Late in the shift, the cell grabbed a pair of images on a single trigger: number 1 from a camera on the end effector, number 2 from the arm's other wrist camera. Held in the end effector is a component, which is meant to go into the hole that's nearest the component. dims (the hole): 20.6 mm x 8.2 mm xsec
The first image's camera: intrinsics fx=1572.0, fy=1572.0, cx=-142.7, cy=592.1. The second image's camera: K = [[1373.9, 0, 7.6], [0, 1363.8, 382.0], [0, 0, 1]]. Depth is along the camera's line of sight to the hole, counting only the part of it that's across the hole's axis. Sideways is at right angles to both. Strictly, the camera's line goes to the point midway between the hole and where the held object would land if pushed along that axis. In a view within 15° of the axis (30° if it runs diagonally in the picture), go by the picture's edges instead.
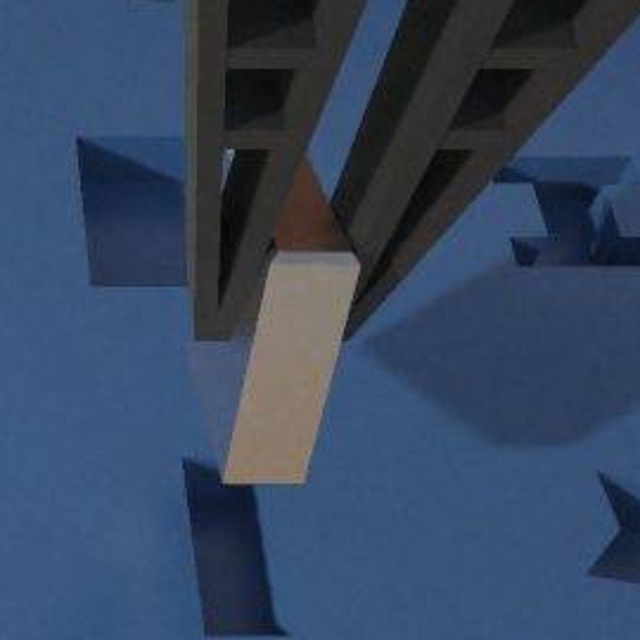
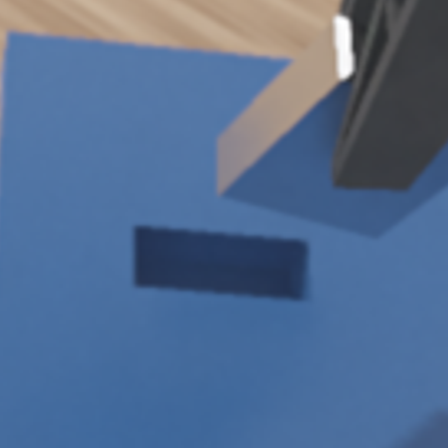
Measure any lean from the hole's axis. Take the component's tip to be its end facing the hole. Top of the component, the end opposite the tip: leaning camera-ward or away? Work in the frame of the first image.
Away
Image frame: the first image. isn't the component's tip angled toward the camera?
yes
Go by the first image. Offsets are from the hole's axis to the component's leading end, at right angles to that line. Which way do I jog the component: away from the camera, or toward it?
toward
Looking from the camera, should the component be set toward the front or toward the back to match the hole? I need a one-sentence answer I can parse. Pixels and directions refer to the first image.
It should be set toward the front.
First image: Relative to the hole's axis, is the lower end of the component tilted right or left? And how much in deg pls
Right, 6 deg
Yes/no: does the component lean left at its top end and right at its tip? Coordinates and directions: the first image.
yes
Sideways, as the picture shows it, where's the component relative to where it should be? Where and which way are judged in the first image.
Too far left
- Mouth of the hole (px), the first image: [235, 544]
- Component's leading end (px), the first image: [240, 423]
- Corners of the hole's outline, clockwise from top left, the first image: [181, 458], [263, 458], [292, 636], [204, 636]
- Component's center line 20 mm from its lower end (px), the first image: [284, 227]
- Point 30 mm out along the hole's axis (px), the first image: [312, 343]
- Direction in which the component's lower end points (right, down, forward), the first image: [-0.02, 0.74, 0.67]
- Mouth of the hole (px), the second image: [221, 263]
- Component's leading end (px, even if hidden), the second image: [294, 192]
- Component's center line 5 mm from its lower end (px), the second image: [321, 169]
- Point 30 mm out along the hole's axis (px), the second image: [296, 105]
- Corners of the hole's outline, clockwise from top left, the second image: [132, 224], [308, 240], [312, 301], [132, 286]
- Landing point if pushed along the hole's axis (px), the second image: [262, 254]
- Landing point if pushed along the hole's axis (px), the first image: [212, 504]
